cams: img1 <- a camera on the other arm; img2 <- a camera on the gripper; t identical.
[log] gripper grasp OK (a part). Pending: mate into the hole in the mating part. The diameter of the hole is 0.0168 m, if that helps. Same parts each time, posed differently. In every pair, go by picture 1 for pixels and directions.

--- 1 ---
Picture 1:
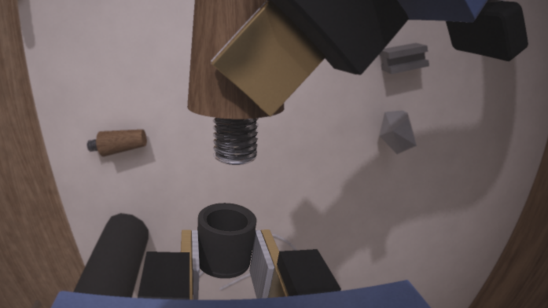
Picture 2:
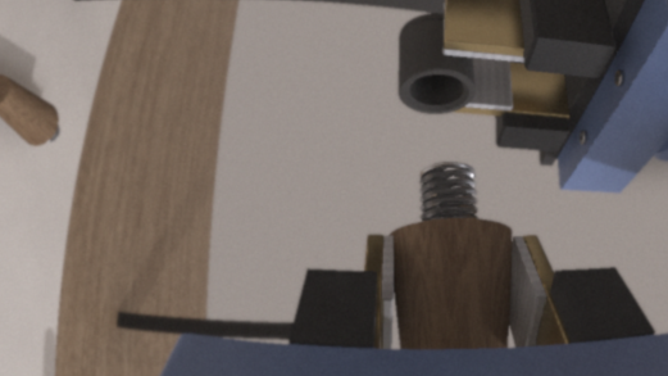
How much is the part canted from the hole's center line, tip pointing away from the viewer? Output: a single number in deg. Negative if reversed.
+2
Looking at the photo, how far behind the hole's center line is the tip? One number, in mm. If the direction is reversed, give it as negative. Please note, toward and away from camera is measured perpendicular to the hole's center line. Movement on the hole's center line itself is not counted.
-2.0
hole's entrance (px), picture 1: x=227, y=217

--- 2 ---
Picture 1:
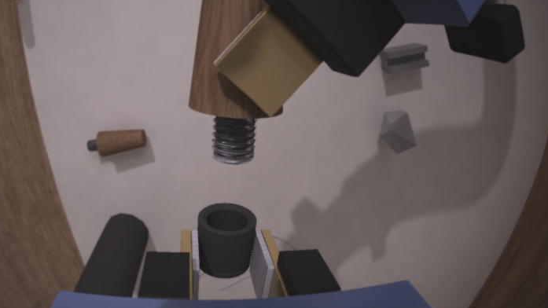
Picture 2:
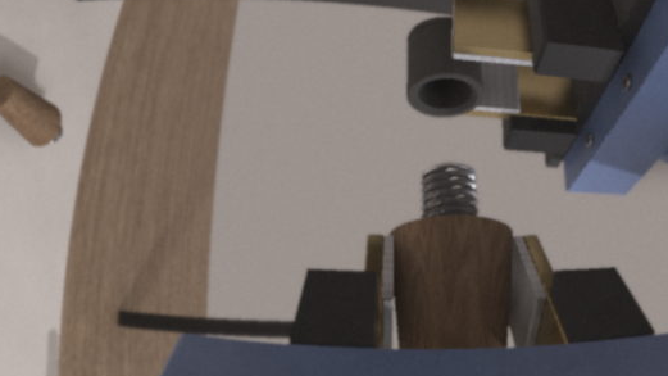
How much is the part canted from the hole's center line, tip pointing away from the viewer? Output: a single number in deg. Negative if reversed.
0
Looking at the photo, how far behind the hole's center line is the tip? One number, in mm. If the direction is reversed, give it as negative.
0.0
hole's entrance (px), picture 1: x=227, y=217

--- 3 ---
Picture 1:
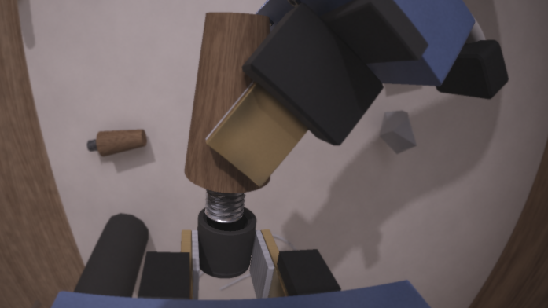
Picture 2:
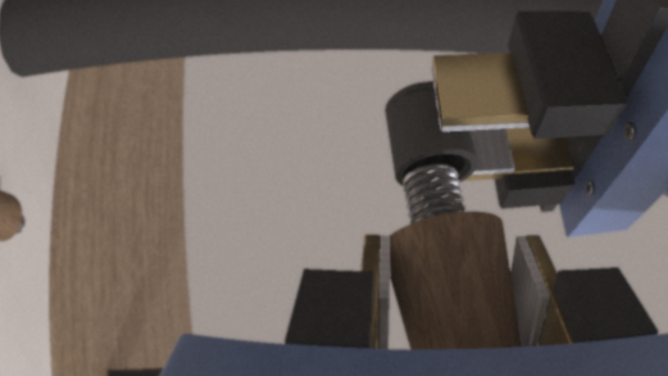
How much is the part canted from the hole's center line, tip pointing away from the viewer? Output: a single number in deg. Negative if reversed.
+1
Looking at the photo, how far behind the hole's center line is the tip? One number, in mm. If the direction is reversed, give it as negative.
+2.0
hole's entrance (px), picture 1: x=227, y=217

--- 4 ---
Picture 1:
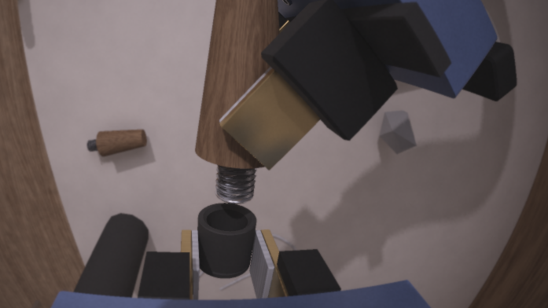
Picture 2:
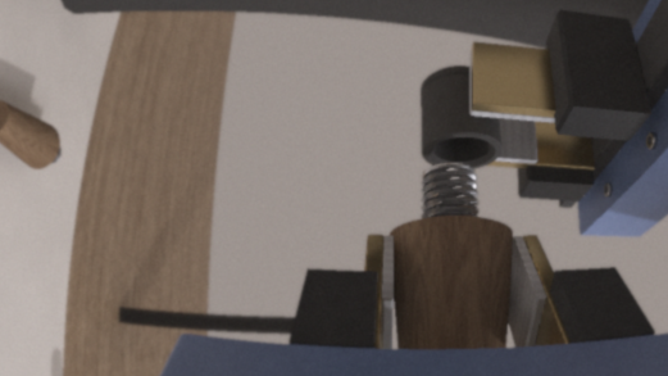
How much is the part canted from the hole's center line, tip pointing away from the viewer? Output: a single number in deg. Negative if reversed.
0
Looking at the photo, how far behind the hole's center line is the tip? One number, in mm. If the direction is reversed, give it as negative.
+4.6
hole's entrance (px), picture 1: x=227, y=217

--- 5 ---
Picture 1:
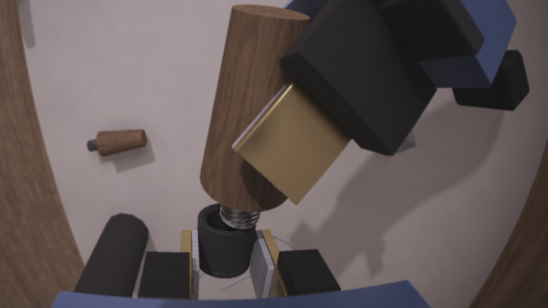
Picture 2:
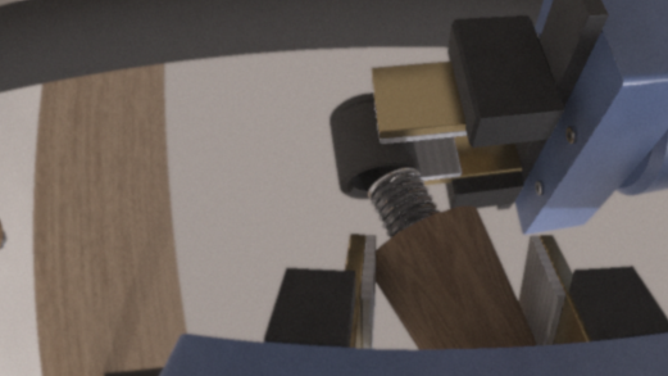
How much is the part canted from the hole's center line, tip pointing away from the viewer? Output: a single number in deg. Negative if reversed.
+14
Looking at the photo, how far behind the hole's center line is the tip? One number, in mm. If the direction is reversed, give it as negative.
-2.2
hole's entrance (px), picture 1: x=227, y=217
